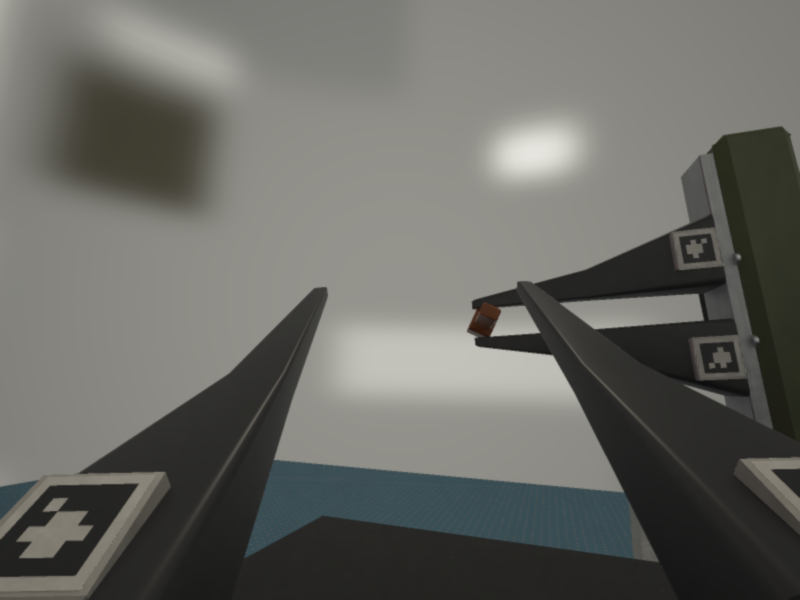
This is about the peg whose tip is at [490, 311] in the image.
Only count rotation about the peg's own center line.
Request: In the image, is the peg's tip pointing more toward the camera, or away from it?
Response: Toward

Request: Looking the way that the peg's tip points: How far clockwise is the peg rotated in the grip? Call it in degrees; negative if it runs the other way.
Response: -29

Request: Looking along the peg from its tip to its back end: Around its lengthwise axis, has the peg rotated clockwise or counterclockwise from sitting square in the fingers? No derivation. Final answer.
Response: Clockwise

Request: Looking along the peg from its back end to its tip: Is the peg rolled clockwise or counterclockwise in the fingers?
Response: Counterclockwise

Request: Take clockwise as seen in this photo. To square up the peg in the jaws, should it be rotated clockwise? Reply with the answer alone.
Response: No
